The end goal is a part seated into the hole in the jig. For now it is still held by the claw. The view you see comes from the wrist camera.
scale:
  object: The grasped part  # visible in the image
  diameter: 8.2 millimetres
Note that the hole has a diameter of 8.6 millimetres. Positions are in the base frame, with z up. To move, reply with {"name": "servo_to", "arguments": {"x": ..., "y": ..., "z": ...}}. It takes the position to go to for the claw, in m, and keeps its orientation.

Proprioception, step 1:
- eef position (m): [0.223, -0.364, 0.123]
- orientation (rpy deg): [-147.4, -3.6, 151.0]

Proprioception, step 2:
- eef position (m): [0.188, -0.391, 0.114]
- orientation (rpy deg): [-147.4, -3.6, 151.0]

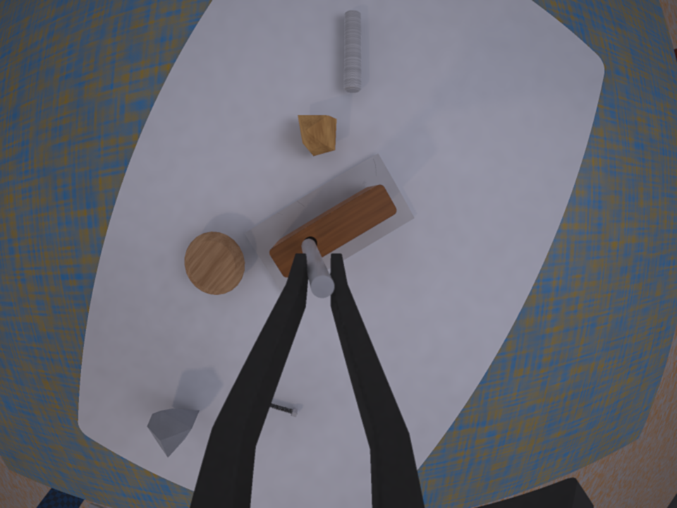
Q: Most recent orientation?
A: [-147.4, -3.6, 151.0]
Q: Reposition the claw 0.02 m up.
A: {"name": "servo_to", "arguments": {"x": 0.188, "y": -0.391, "z": 0.134}}
